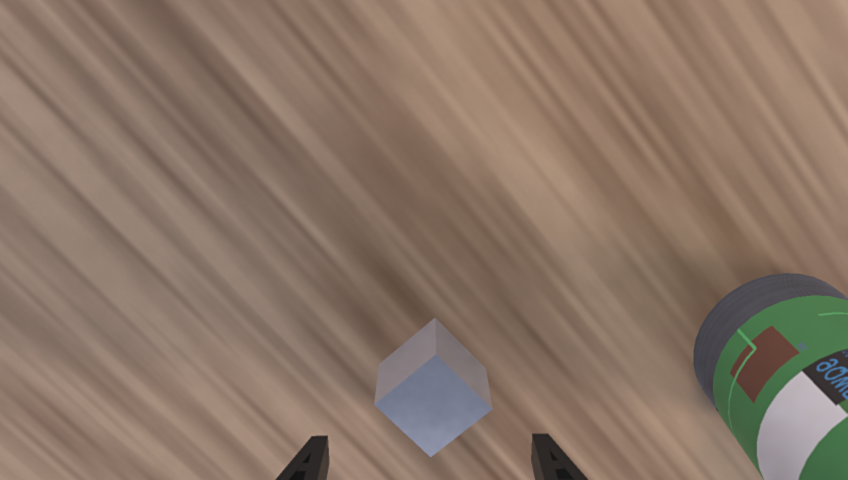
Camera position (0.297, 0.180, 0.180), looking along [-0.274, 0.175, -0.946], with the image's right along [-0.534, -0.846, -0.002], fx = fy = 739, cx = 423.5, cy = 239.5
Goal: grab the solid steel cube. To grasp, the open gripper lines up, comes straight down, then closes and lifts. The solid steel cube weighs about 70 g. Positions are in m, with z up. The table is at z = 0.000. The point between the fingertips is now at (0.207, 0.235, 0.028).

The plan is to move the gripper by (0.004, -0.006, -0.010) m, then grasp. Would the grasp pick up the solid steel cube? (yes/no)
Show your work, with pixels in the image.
Open fingertips: (342, 403) and (537, 402)
Their height above the table: 0.018 m
Way in: clear.
The fingers overlap it by 0.003 m from their tips.
Width at the pads: 0.029 m
Once gripped, the pads press on it head-on.
Weight: about 70 g
Center of mass: (432, 385), 0.001 m horizontally from the middle of where it's gripped
The pads can hold that.
Answer: yes
